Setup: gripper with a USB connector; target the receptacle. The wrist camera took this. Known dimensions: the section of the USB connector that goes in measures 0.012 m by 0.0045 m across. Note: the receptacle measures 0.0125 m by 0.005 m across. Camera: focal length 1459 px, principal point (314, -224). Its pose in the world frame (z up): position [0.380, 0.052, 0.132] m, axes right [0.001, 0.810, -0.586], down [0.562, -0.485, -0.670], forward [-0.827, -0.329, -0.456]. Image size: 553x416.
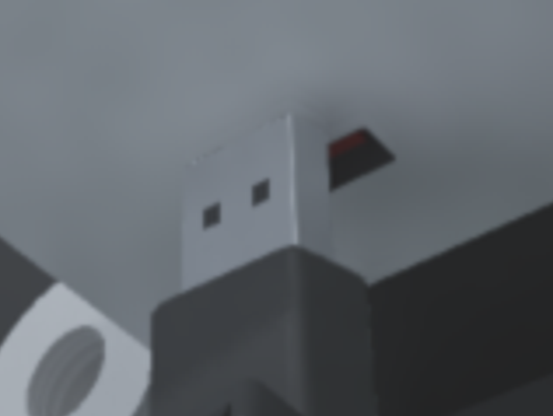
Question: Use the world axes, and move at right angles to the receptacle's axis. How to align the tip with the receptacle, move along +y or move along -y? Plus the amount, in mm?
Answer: +y, 2 mm
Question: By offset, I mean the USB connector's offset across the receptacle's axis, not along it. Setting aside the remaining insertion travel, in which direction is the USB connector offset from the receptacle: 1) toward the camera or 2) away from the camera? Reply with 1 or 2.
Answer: 1
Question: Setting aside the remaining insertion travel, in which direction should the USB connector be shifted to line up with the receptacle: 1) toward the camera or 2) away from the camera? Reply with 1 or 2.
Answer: 2
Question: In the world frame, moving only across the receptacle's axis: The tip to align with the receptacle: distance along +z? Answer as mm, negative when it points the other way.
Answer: -7
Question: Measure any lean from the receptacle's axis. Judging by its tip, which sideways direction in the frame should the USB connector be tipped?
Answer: Right
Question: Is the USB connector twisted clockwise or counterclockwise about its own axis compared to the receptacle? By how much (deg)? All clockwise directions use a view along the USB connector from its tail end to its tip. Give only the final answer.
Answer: Counterclockwise, 6 degrees
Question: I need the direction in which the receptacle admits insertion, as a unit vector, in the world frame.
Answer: [-1.00, 0.00, 0.00]
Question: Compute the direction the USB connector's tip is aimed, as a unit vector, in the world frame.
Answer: [-0.98, 0.08, 0.20]
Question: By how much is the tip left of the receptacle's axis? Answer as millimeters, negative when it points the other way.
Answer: 6
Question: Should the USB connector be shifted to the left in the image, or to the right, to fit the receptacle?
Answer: It should be shifted to the right.
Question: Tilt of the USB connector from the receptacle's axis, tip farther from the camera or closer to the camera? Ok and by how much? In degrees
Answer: Closer, 12 degrees
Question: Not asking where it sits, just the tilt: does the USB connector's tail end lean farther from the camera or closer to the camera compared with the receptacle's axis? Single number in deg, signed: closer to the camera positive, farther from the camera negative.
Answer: -12
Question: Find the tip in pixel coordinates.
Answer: (253, 148)
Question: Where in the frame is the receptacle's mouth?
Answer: (320, 172)
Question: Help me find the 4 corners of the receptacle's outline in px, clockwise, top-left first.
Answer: (242, 185), (364, 125), (399, 159), (278, 217)
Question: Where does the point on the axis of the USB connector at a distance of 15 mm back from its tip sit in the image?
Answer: (258, 330)
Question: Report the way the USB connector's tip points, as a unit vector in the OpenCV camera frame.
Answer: [-0.05, -0.72, 0.69]
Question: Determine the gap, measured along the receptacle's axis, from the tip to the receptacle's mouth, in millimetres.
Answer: 1 mm
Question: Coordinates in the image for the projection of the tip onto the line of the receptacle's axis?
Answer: (320, 183)
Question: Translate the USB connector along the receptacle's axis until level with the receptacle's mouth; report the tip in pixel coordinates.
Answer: (254, 138)
